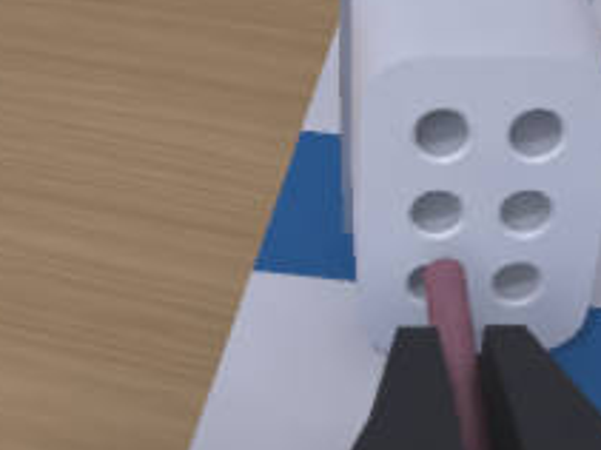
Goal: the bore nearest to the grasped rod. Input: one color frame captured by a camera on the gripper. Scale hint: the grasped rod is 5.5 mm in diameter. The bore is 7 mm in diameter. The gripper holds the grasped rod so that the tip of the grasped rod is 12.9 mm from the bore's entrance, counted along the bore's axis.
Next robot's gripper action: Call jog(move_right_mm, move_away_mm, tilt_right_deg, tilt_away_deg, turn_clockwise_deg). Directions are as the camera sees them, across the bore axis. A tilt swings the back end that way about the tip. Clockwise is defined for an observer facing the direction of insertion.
jog(0.0, 0.0, 0, 0, 0)
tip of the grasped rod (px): (444, 274)
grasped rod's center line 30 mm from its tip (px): (465, 444)
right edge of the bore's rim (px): (462, 211)
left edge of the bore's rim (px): (412, 218)
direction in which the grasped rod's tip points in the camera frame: [-0.06, -0.72, 0.69]
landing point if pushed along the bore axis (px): (436, 215)
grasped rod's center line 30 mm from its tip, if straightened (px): (465, 444)
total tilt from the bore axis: 0°
